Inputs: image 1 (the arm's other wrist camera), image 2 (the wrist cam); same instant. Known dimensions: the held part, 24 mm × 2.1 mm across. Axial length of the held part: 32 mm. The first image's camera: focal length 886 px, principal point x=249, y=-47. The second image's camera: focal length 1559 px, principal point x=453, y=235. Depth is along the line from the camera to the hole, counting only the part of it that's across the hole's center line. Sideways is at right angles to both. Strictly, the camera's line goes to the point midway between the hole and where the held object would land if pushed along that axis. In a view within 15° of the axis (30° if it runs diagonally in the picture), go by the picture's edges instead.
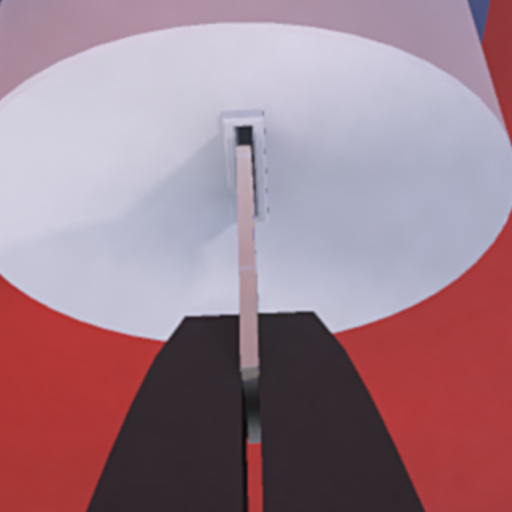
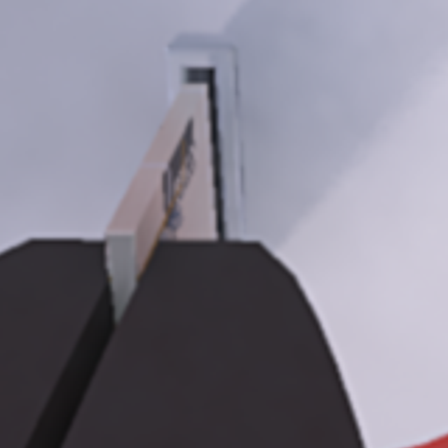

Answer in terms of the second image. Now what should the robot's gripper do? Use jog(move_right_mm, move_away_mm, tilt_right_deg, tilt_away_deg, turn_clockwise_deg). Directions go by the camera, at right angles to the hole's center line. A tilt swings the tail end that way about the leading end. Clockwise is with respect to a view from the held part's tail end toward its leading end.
jog(-0.1, 0.0, 0, 0, 0)
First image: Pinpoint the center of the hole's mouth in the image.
x=246, y=175
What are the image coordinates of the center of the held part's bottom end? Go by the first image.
x=246, y=191
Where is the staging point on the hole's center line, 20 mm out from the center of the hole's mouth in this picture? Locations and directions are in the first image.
x=250, y=296
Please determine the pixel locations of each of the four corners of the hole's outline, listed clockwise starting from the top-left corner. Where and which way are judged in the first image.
x=234, y=127, x=252, y=126, x=257, y=218, x=241, y=219
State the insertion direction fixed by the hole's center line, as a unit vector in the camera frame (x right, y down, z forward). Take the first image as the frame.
[-0.03, -0.66, 0.75]
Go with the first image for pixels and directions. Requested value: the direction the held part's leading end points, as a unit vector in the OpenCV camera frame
[-0.03, -0.66, 0.75]
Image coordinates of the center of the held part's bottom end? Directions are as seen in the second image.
x=203, y=208
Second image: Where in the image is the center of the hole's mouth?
x=207, y=194
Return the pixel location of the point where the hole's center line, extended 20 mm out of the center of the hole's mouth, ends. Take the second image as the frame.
x=169, y=291
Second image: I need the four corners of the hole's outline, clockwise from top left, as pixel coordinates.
x=184, y=68, x=214, y=68, x=229, y=312, x=201, y=312
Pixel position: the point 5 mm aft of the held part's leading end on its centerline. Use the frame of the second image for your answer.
x=194, y=231
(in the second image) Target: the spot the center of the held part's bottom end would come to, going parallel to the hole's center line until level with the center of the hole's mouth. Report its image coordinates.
x=208, y=195
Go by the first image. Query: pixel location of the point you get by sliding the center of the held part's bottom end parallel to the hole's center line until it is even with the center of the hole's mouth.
x=246, y=175
